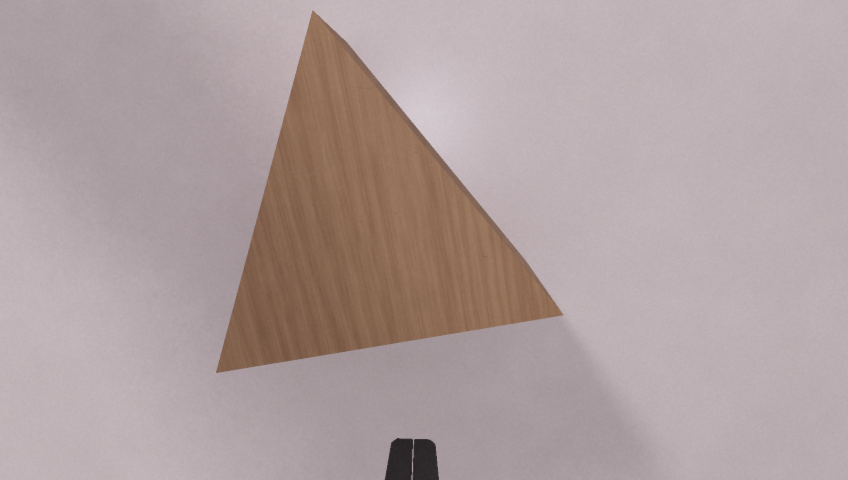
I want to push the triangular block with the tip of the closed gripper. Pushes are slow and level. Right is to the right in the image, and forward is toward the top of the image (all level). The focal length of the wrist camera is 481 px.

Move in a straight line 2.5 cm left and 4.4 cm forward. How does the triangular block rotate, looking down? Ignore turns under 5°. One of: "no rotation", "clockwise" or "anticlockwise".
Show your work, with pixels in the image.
The push goes from (413, 444) to (298, 269).
In the image, it goes mostly up.
The center of mass is at (374, 224). Projected to the push's height, it's at (368, 237).
The push's line passes left of the center of mass.
Pushing up, left of the center of mass, turns it clockwise.
Answer: clockwise

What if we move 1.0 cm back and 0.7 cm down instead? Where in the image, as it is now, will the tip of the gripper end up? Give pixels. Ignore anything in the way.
(414, 459)

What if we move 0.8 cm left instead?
(380, 444)
